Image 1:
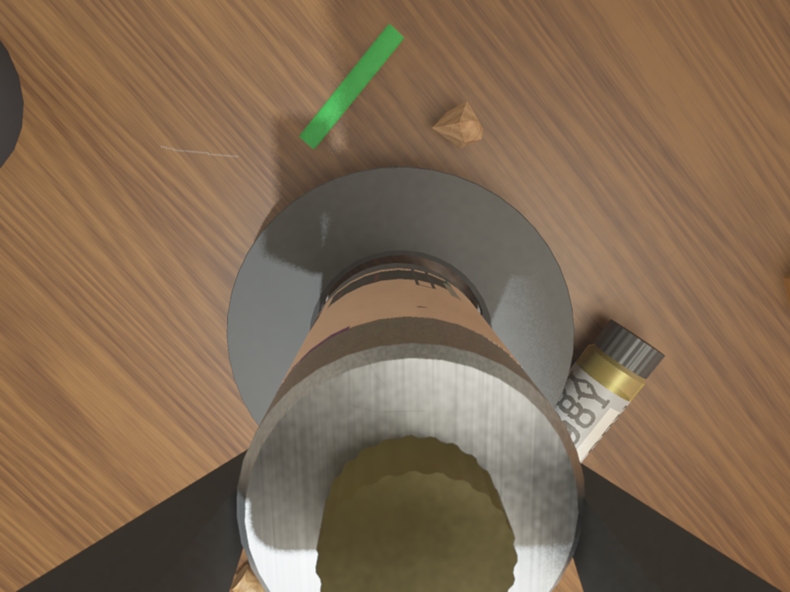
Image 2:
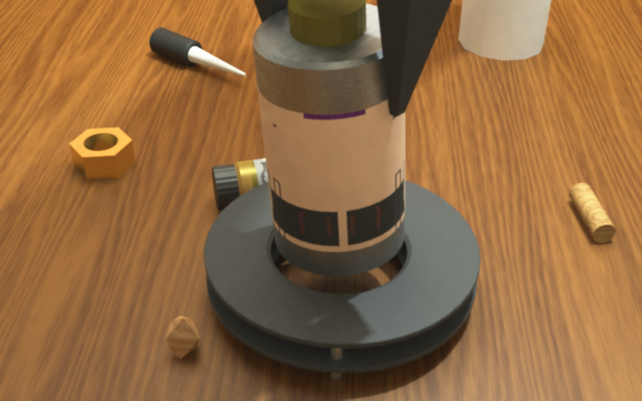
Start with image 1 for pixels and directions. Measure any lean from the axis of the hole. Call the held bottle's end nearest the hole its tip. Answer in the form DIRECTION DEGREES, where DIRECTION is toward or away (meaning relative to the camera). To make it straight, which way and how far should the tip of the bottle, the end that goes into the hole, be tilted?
toward 2.9

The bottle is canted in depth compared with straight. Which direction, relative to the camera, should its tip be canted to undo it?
Toward the camera

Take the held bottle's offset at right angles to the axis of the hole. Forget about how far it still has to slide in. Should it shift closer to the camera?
No

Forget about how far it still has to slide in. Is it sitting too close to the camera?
Yes

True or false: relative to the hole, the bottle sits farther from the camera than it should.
False

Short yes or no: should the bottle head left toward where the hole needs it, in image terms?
No

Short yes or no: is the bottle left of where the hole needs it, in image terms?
Yes

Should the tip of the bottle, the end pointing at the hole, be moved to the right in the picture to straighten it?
Yes

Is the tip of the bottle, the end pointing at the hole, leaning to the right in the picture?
No

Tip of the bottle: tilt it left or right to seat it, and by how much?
Right by 2.3°
